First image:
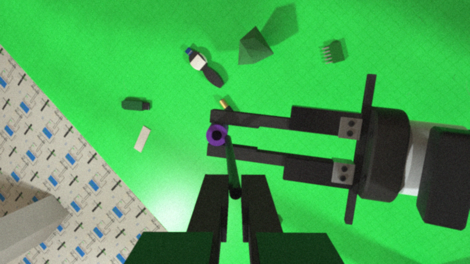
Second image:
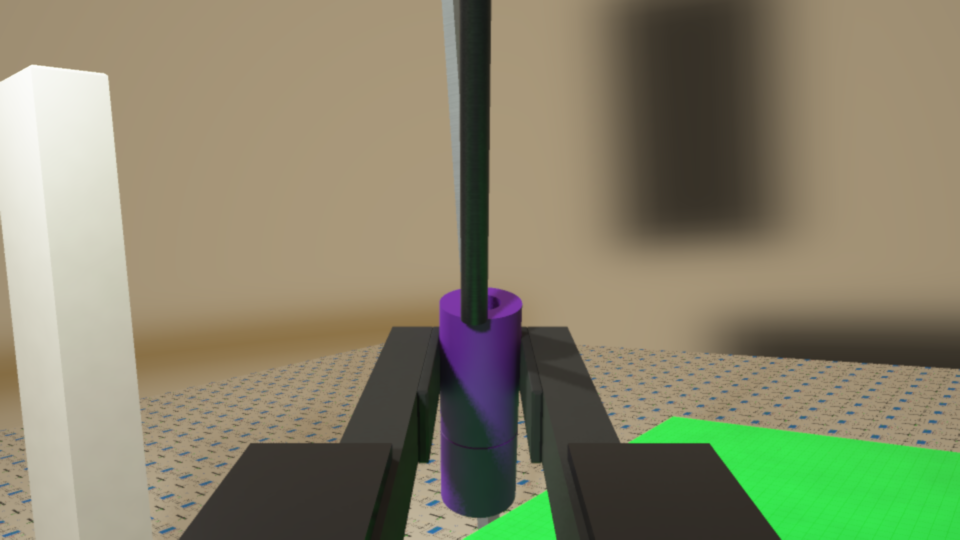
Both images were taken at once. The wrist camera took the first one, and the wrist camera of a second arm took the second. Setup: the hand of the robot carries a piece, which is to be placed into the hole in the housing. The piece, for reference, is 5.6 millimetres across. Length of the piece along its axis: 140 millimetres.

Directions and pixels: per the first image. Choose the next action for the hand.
Tilt the piece's back end 3 deg to the left, pivoting on its leading end. Move the piece 9.4 mm to the left and 2.3 mm toward the top of the picture. Then push it straight in.
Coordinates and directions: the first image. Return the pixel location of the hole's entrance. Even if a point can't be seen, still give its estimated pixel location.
(216, 135)
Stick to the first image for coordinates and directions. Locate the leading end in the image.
(227, 138)
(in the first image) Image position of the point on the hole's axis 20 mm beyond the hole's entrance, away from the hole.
(215, 139)
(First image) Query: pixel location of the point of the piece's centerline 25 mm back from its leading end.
(228, 143)
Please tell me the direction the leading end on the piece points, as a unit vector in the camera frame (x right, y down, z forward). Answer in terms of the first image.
[-0.04, -0.16, 0.99]
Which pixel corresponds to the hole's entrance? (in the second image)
(480, 302)
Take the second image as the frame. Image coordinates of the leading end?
(474, 319)
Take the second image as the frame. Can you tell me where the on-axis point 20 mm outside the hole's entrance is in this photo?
(482, 213)
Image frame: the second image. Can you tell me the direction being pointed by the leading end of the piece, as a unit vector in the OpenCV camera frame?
[-0.01, 0.92, 0.39]
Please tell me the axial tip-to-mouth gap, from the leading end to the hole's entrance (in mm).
0.3
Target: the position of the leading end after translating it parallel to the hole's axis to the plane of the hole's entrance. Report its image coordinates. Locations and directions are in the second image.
(474, 320)
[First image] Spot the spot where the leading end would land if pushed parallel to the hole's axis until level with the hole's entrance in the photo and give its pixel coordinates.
(227, 138)
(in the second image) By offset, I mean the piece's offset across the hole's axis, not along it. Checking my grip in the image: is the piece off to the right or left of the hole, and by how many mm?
Left, 1.4 mm
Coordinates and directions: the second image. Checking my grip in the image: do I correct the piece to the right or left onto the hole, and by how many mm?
Right, 1.4 mm
